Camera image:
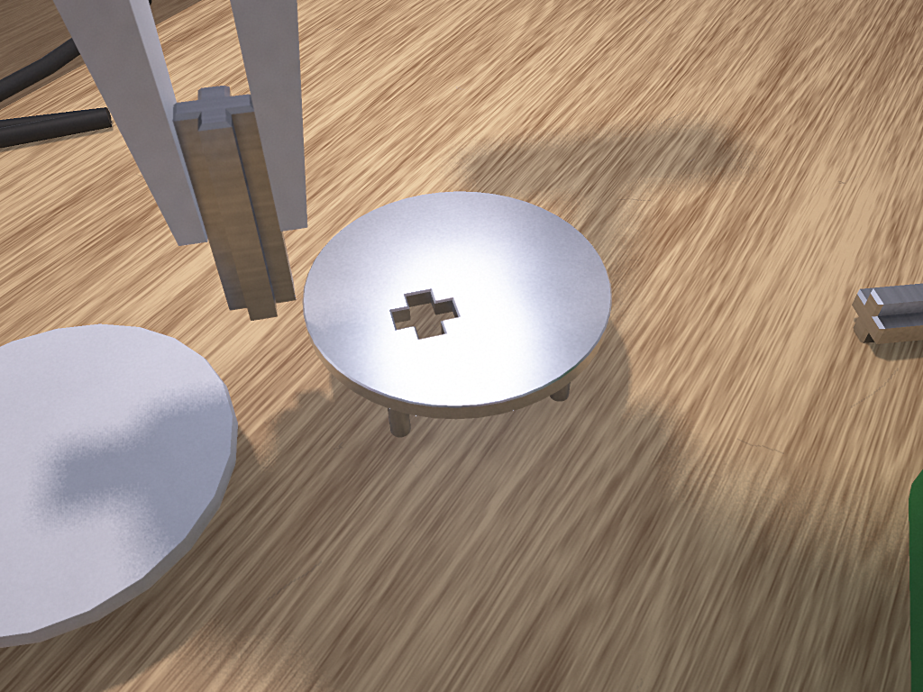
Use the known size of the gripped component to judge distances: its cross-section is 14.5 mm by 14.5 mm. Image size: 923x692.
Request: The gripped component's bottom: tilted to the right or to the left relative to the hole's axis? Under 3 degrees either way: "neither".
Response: neither
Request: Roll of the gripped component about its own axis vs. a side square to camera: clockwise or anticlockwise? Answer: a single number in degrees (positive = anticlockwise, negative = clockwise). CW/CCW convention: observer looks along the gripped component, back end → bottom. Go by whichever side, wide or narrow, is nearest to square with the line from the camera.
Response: -6
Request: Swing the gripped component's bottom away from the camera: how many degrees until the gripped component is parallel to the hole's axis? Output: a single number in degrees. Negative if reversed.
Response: 1
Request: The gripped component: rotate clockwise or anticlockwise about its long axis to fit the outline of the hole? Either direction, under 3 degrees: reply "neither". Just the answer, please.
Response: neither
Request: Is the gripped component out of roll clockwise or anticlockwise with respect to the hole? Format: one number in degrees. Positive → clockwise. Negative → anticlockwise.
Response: 2
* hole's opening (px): (424, 313)
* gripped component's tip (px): (263, 299)
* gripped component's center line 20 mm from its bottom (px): (244, 228)
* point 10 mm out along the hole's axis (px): (422, 282)
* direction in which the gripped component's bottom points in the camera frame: [0.01, 0.69, 0.72]
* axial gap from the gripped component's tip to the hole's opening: 10 mm
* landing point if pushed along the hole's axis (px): (271, 328)
